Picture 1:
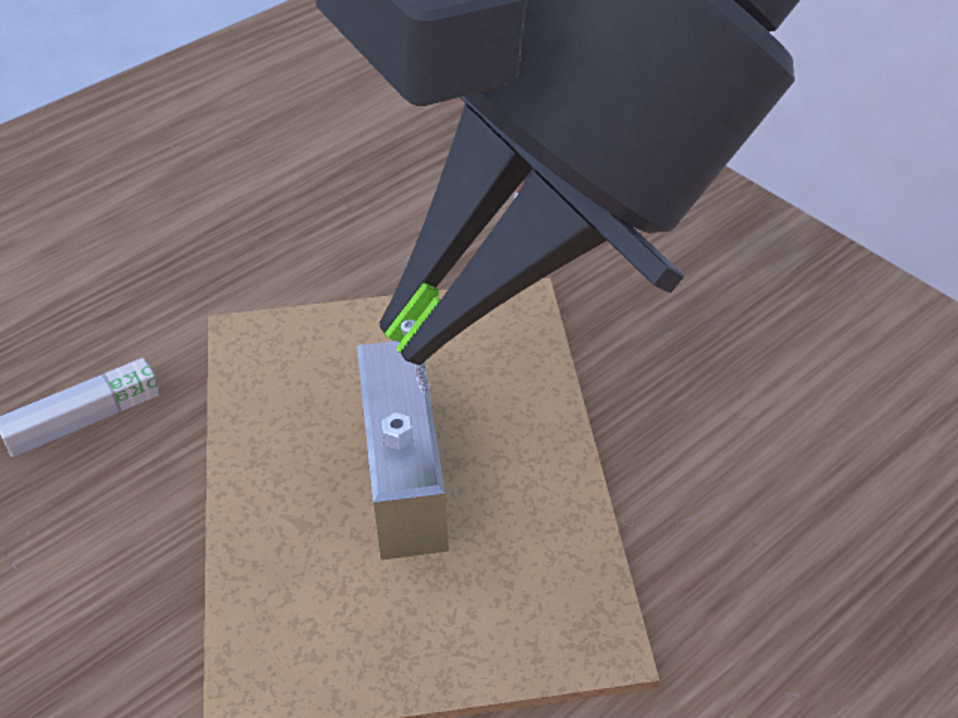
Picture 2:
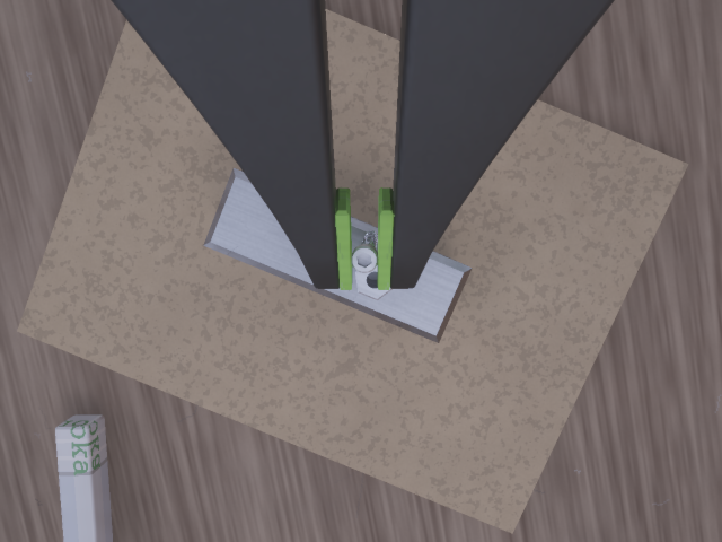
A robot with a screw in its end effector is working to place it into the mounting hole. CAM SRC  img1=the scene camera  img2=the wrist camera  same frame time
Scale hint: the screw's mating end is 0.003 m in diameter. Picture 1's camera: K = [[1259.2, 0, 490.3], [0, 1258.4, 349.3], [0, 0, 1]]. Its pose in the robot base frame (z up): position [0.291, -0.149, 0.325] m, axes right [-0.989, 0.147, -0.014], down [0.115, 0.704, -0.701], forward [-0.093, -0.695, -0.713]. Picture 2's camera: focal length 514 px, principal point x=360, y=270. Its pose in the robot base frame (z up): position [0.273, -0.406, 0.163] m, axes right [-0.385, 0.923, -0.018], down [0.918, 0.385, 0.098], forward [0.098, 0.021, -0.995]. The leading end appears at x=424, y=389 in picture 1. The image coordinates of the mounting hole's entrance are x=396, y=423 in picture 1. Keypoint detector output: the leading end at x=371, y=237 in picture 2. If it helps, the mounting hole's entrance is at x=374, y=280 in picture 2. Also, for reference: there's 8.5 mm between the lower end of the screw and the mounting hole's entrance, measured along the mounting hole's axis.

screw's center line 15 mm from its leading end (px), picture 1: x=416, y=355
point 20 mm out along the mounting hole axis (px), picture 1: x=392, y=378
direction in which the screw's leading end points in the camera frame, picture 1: [0.13, 0.69, 0.72]
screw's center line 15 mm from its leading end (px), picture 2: x=368, y=248
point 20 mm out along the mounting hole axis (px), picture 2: x=375, y=291
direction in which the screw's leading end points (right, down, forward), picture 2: [0.07, -0.20, 0.98]
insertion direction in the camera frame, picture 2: [0.02, -0.10, 0.99]
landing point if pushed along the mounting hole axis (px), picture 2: x=371, y=236
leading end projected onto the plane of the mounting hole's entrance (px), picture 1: x=426, y=408
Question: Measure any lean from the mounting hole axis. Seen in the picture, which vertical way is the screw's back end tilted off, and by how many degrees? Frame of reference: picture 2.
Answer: Down, 6.0°
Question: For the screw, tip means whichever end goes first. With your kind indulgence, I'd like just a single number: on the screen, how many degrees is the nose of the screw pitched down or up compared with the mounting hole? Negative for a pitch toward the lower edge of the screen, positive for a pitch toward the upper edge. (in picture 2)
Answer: +6.0°
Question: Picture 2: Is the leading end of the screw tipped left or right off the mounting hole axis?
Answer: right
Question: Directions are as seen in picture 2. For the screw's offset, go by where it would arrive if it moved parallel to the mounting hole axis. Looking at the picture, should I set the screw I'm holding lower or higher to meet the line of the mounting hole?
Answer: lower
